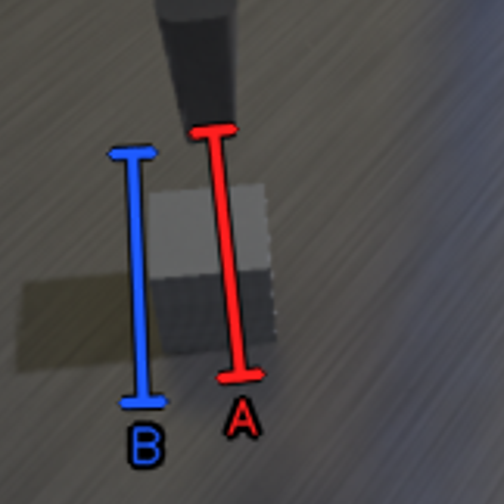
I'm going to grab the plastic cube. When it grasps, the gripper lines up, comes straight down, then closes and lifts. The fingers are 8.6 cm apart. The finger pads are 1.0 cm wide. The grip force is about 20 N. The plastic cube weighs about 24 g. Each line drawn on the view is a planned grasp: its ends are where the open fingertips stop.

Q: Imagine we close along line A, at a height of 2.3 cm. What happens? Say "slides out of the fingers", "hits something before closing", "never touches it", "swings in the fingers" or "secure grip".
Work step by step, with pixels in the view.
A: Open fingertips: (213, 131) and (240, 376)
Way in: clear.
The fingers overlap it by 0.7 cm from their tips.
Width at the pads: 2.9 cm
Once gripped, the pads press on it head-on.
Weight: about 24 g
Center of mass: (213, 268), 0.4 cm horizontally from the middle of where it's gripped
The pads can hold that.
Answer: secure grip
